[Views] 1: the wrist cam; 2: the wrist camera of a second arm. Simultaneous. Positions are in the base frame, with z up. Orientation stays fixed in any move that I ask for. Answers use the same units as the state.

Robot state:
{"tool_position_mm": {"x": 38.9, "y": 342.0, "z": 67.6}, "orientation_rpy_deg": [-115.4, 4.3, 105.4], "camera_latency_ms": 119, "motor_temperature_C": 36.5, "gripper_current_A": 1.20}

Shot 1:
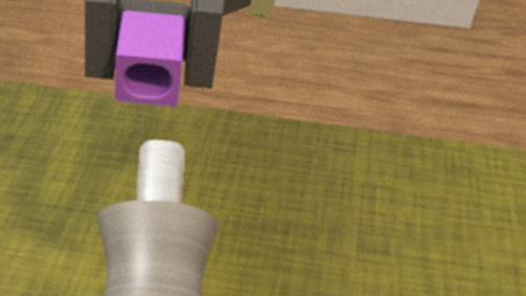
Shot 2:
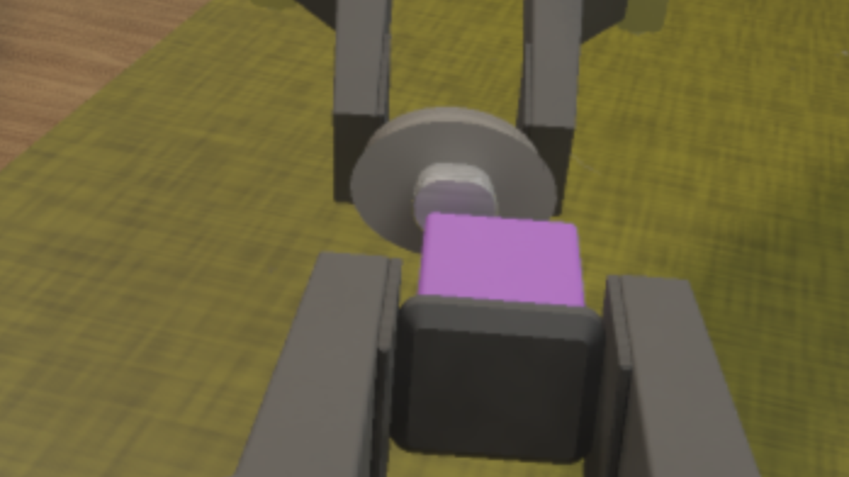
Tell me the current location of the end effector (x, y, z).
{"x": 38.9, "y": 342.0, "z": 67.6}
